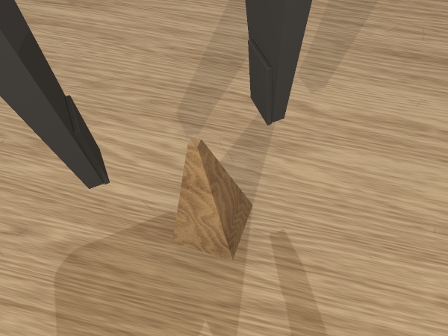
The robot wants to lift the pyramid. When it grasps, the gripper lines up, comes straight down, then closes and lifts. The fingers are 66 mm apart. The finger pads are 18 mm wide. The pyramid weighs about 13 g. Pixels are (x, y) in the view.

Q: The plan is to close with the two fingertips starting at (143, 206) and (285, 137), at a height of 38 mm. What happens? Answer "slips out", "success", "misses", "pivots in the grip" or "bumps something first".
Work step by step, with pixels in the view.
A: Way in: clear.
The fingers overlap it by 27 mm from their tips.
Width at the pads: 19 mm
Once gripped, the pads press on it about 15° from head-on.
Weight: about 13 g
Center of mass: (209, 204), 0 mm horizontally from the middle of where it's gripped
The pads can hold that.
Answer: success
